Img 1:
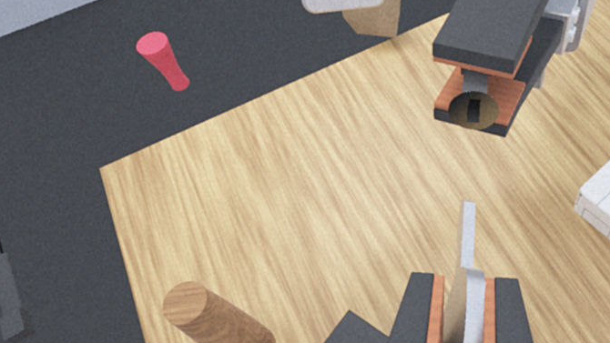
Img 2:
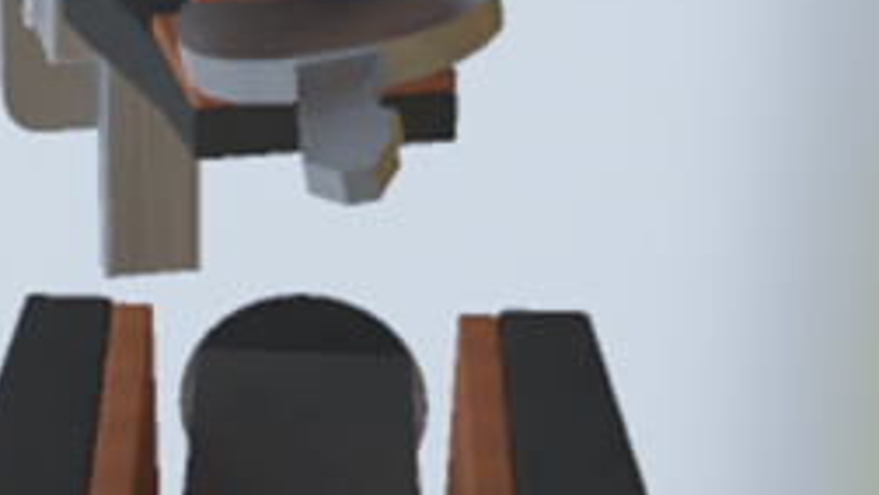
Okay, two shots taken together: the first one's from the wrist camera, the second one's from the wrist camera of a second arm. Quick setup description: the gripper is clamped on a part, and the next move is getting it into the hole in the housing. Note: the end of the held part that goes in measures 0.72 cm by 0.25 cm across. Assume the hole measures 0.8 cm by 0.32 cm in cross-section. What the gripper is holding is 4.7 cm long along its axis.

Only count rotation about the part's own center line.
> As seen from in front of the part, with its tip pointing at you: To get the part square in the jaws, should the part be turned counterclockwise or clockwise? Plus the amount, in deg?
clockwise, 11.7°
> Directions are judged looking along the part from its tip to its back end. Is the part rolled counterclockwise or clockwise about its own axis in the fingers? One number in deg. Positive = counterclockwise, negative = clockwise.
11.7
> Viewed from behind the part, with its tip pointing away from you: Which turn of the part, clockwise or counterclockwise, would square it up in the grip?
counterclockwise
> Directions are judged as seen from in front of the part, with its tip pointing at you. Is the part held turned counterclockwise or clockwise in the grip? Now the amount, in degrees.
counterclockwise, 11.7°
